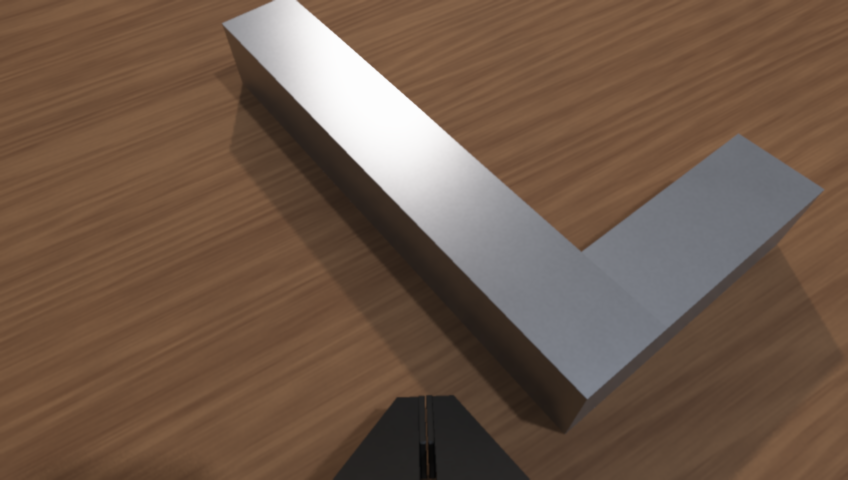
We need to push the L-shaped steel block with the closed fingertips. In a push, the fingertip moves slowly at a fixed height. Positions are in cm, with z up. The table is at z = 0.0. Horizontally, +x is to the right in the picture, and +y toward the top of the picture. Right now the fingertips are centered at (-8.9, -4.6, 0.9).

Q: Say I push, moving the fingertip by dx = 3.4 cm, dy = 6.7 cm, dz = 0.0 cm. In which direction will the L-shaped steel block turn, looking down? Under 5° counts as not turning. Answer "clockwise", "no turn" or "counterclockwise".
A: counterclockwise

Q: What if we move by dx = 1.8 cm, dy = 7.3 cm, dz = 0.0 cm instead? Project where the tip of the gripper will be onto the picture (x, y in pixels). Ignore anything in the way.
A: (489, 150)

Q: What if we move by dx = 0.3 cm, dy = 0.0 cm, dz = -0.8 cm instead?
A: (439, 423)

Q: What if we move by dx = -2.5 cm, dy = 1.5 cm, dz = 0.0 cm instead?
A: (312, 343)

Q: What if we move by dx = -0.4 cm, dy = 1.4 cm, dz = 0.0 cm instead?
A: (409, 347)

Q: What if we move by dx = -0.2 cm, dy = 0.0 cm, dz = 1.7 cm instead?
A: (411, 382)

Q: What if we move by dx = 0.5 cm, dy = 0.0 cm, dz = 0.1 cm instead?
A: (449, 409)
